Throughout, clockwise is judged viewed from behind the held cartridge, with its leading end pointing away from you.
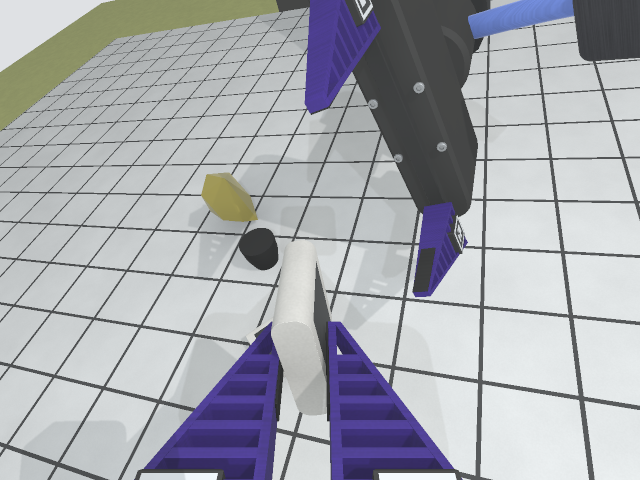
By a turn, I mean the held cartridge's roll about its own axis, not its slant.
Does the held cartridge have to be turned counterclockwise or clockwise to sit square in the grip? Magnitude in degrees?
Clockwise, 11 degrees
